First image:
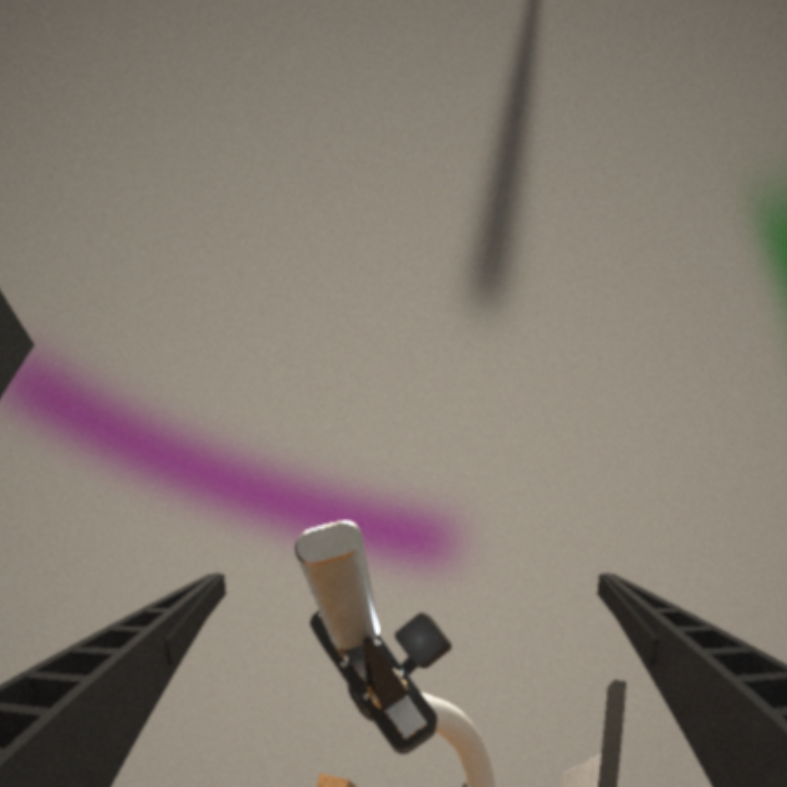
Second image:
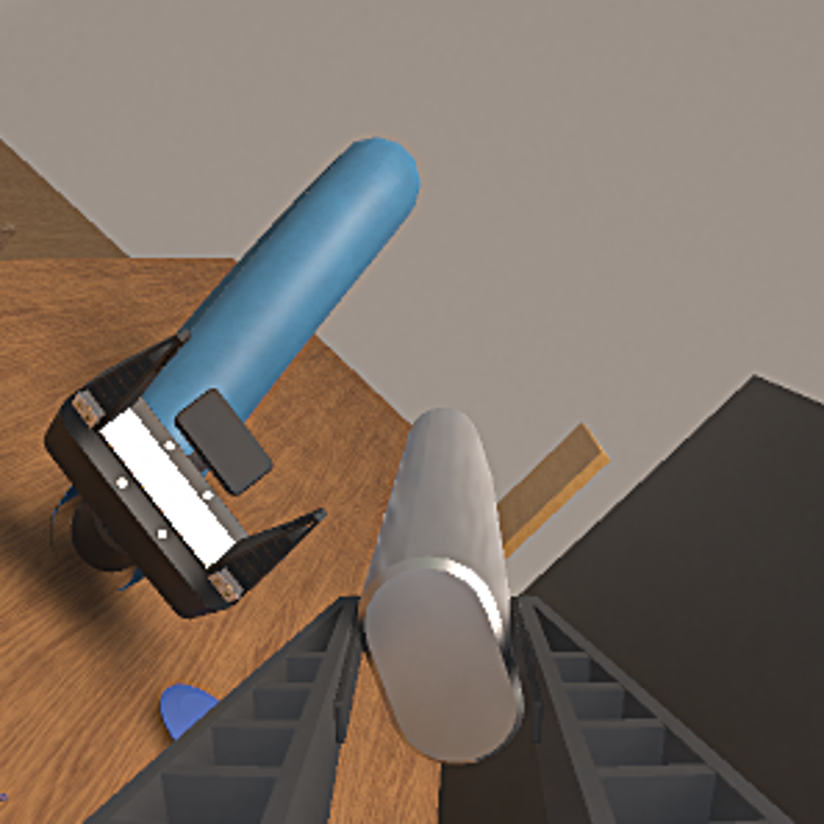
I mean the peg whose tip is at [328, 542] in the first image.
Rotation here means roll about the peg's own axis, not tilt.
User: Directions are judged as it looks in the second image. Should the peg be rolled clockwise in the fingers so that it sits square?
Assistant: Yes
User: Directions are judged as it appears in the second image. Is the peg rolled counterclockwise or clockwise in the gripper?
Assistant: Counterclockwise
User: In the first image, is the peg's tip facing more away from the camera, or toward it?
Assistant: Toward
